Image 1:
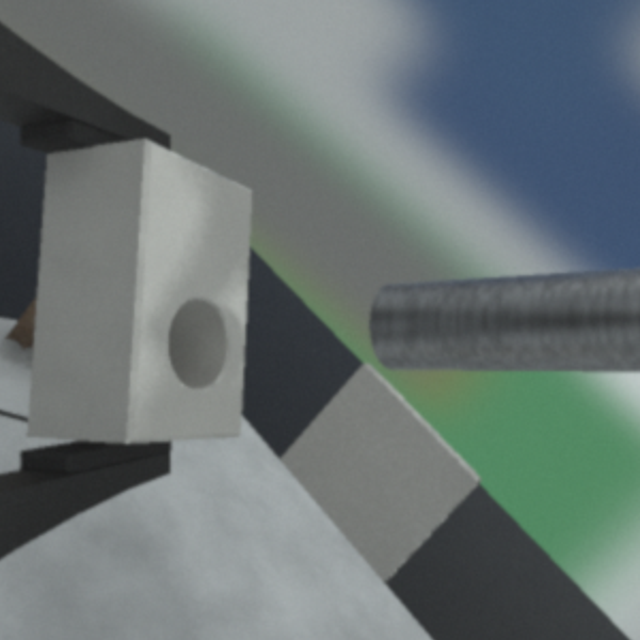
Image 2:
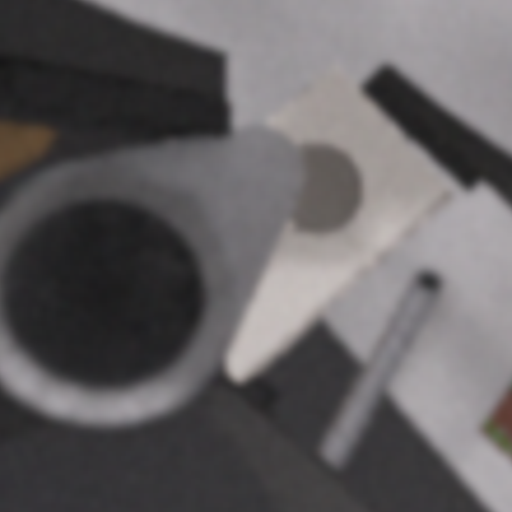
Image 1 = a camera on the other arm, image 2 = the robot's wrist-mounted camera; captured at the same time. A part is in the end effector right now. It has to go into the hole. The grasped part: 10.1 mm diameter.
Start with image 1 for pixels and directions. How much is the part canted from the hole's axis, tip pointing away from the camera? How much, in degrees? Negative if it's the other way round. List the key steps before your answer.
If it were straight, the part would be seen about 66° from end-on
It's seen about 58° from end-on
Its back end leans 66 - 58 = 8° toward the camera, so its tip points away from the camera
=> 8

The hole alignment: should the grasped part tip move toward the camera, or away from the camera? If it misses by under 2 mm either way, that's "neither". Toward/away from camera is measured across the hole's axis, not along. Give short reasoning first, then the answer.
Tip at (393, 326), hole at (201, 344)
Gap along the axis ≈ 25.4 mm
Pushed straight in, it lands at (215, 329)
Its miss has a component of 13.8 px away from the camera
Scale that way ≈ 4.97 px/mm
Offset = 13.8 / 4.97 = 2.8 mm
=> Toward

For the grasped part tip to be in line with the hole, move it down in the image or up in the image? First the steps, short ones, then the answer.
Tip at (393, 326), hole at (201, 344)
Gap along the axis ≈ 25.4 mm
Pushed straight in, it lands at (215, 329)
Its miss has a component of 14.7 px up in the image
Scale that way ≈ 7.77 px/mm
Offset = 14.7 / 7.77 = 1.9 mm
=> Down

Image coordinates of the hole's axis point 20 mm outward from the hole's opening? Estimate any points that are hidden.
(341, 343)

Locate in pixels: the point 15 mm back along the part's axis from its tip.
(513, 323)

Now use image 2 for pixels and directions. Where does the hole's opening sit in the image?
(315, 188)

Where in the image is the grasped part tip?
(256, 172)

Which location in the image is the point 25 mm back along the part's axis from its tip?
(241, 183)

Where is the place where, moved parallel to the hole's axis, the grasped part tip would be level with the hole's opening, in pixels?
(287, 184)

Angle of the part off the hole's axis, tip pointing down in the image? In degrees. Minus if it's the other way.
-6

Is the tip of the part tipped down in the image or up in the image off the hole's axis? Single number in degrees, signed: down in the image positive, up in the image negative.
-6

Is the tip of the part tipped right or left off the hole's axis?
Left

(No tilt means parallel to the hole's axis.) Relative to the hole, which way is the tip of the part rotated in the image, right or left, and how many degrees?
Left, 5 degrees

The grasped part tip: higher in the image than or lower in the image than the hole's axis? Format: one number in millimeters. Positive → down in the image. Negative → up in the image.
-0.5
